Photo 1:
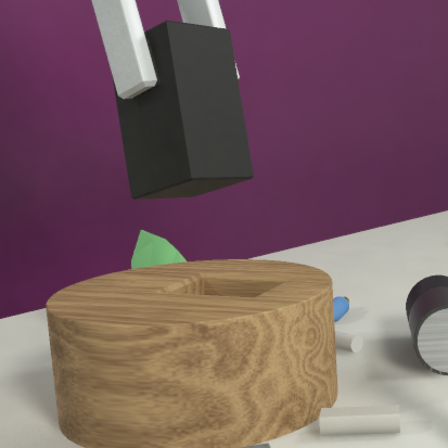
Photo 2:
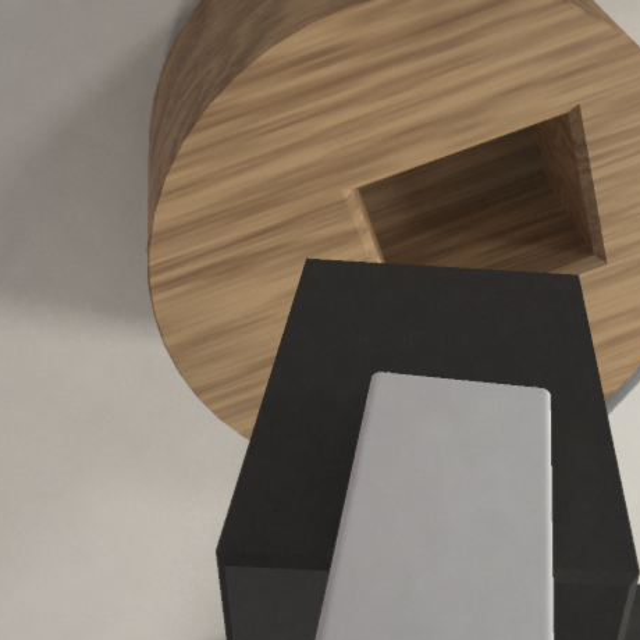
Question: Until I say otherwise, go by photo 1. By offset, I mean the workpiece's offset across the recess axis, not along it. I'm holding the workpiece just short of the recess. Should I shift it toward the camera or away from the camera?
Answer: I should shift it toward the camera.
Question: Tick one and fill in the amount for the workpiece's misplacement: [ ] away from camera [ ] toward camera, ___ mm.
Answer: Away from camera, 14.3 mm
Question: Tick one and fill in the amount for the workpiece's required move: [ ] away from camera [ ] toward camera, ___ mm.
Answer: Toward camera, 14.3 mm
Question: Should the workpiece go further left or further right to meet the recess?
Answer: right
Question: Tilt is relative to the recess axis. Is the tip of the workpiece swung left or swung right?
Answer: It's swung right.
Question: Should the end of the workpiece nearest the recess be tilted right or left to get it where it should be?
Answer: left
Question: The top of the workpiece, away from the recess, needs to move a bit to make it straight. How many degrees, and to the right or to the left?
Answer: 5° to the right
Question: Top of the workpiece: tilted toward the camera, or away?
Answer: Away
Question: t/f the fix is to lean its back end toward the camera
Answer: true
